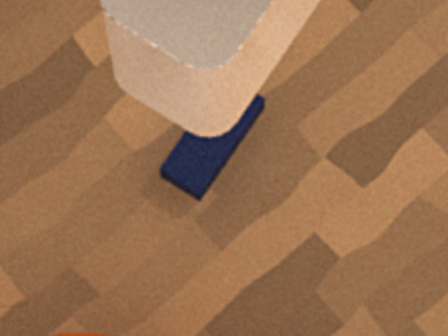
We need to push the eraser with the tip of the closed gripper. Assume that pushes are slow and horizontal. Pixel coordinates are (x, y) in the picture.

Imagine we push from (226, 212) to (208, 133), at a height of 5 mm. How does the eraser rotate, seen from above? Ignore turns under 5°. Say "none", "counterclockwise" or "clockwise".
clockwise
